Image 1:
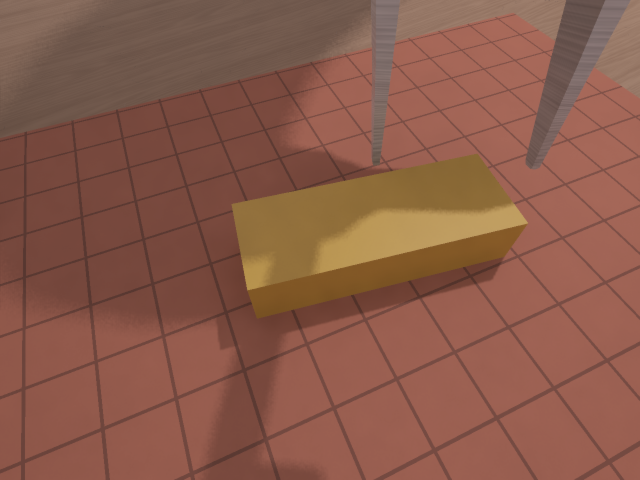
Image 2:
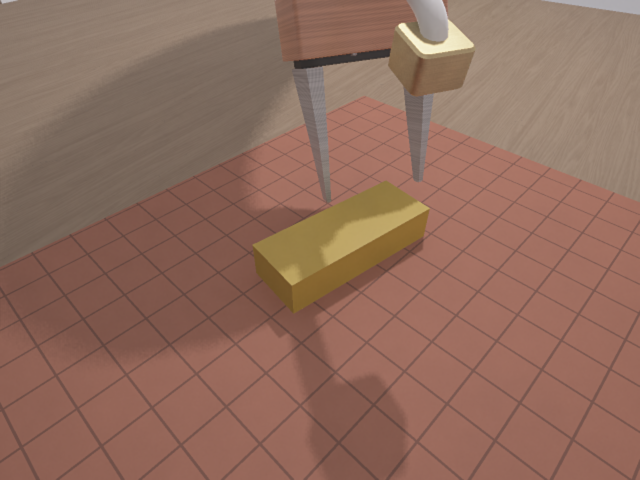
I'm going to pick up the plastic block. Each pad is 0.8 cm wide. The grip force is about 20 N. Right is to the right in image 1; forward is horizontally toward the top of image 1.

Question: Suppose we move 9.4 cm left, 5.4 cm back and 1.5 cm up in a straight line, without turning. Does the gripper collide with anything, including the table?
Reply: Yes
